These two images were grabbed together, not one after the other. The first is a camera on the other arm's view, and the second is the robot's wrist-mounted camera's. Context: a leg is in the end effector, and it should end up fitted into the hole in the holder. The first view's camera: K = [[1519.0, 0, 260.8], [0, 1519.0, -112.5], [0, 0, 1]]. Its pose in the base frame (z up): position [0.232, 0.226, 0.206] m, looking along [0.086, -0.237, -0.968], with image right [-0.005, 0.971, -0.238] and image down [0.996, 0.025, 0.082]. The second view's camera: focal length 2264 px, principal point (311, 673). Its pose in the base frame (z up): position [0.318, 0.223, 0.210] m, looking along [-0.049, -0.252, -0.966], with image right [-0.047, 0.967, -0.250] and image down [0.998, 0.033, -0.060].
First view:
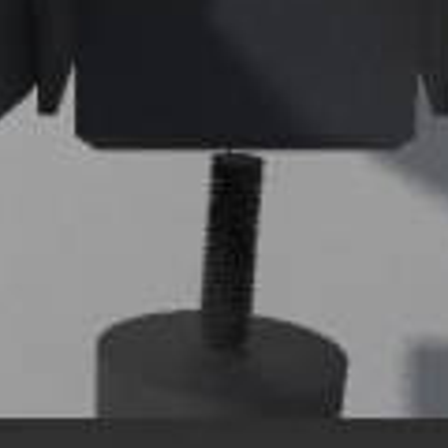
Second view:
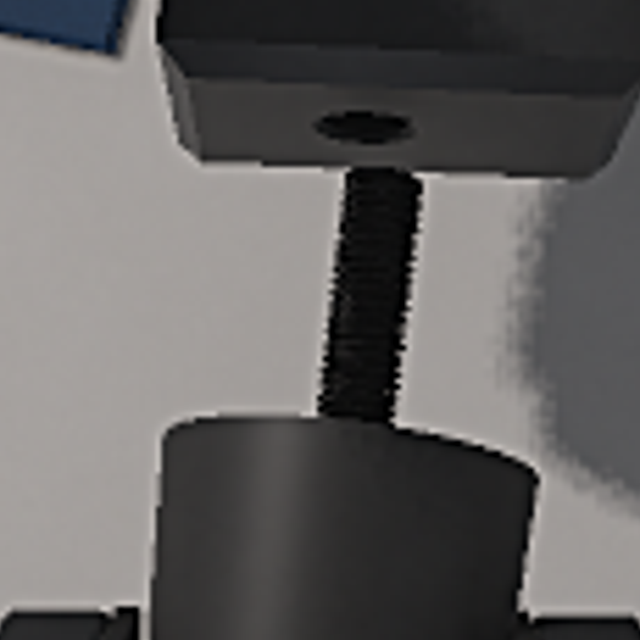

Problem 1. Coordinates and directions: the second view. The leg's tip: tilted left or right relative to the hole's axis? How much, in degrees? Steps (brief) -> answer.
Tip at (384, 179)
30 mm back along its center line: (335, 586)
If it were straight, that would be at (365, 591)
The difference has a component of 30.5 px left
At about 14.01 px/mm, that's 30.5 / 14.01 = 2.2 mm
Its tail end leans asin(2.2 / 30) = 4° that way, so its tip points right
Answer: 4 deg right

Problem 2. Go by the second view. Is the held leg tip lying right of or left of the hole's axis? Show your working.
Tip at (384, 179), hole at (366, 128)
Gap along the axis ≈ 3.4 mm
Pushed straight in, it lands at (386, 132)
Its miss has a component of 20.9 px right
Scale that way ≈ 13.84 px/mm
Offset = 20.9 / 13.84 = 1.5 mm
Answer: right

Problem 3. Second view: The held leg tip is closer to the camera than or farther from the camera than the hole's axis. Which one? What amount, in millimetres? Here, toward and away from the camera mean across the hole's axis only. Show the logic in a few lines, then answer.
The second view: tip at (384, 179), hole at (366, 128)
The first view: tip at (237, 157), hole at (223, 127)
Let g be the gap along the axis, d the offset away from the second view's camera, and s the offset to the right in the second view
s ≈ 1.5 mm
In the second view it looks 3.5 mm out along the axis: 0.96 g + 0.28 d = 3.5
In the first view it looks 3.1 mm out along the axis: 0.97 g - 0.24 d + 0.01 s = 3.1
Solving: g = 3.4 mm, d = 0.9 mm
Answer: 0.9 mm farther

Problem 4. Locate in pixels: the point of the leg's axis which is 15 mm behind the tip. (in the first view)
(226, 296)

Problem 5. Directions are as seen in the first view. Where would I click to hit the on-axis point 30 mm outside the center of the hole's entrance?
(222, 402)

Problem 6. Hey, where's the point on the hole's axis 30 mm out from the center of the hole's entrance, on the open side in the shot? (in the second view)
(346, 542)

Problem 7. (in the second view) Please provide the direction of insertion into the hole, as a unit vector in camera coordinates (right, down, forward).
[0.05, -1.00, 0.05]

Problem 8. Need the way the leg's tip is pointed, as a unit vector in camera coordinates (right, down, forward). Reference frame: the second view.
[0.12, -0.99, 0.10]

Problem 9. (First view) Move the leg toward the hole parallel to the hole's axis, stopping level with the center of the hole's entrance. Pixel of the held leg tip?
(237, 126)

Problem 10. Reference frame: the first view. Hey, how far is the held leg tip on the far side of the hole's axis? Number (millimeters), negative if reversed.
0.8
